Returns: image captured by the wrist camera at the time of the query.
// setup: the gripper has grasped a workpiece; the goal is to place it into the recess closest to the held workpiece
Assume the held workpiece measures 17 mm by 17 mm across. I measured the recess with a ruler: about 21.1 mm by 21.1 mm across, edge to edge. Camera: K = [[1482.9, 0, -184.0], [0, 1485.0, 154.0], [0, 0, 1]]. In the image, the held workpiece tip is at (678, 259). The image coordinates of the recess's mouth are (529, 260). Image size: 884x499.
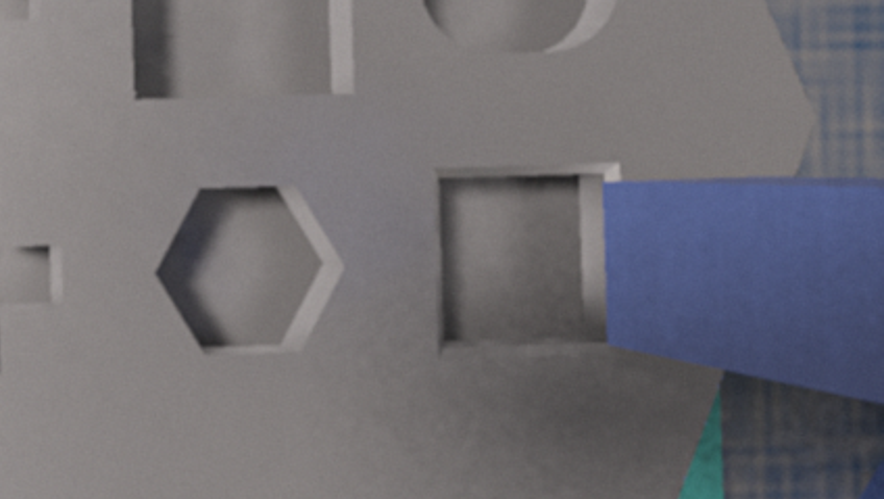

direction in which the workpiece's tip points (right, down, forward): [-0.04, 0.01, 1.00]
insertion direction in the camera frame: [-0.04, 0.01, 1.00]
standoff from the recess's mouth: 27.7 mm
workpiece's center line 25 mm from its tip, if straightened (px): (853, 278)
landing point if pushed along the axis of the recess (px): (540, 245)

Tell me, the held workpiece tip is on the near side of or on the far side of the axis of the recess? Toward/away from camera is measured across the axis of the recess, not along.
far side

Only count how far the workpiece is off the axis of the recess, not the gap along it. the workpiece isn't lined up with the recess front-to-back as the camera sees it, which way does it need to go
forward, toward the camera

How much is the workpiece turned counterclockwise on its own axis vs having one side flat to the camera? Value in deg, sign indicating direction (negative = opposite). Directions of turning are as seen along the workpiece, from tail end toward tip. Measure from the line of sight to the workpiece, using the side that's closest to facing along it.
7.7
